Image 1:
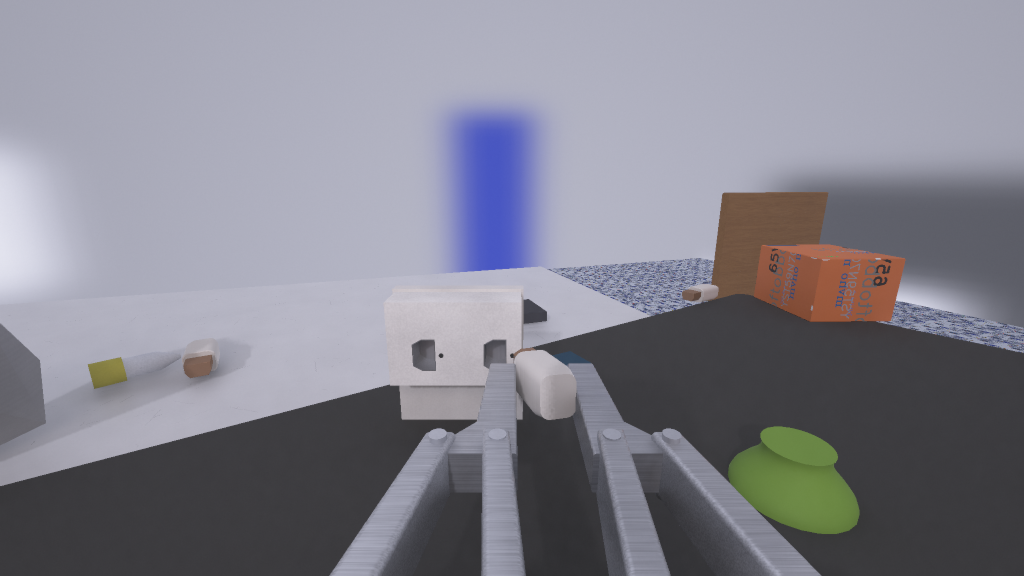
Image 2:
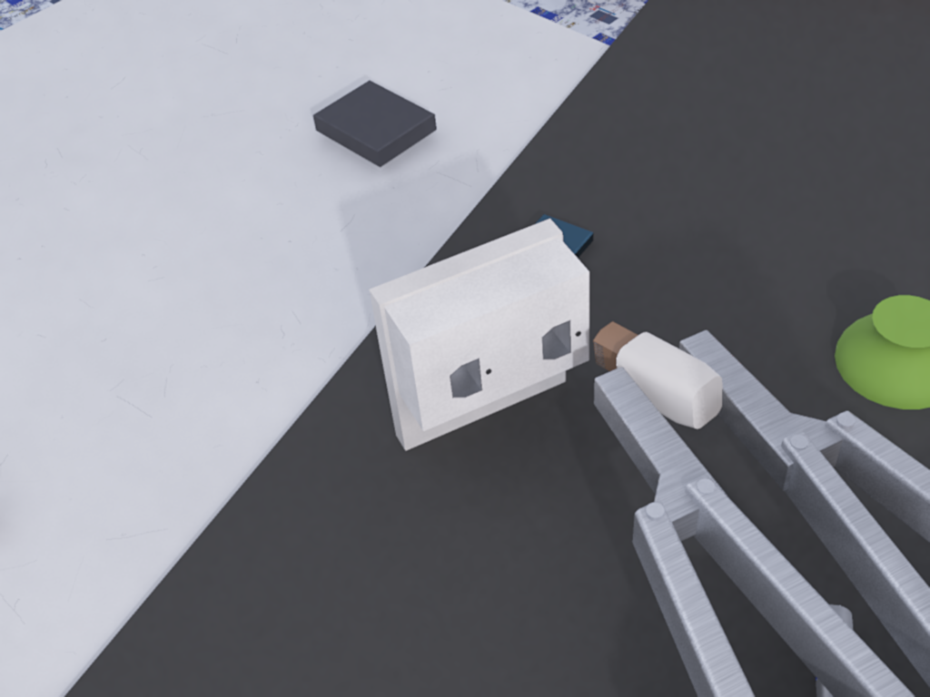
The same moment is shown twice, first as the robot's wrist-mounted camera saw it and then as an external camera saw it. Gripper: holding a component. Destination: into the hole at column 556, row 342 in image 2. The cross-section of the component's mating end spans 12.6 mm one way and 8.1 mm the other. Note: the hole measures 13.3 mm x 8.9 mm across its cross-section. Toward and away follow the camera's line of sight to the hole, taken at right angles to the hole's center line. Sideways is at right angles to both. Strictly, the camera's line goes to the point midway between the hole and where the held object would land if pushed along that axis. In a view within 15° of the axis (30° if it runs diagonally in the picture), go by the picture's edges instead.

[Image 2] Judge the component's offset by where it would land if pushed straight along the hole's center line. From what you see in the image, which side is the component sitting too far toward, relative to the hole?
The right
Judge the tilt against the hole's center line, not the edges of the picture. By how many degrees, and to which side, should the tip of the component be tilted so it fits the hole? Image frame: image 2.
17° to the right
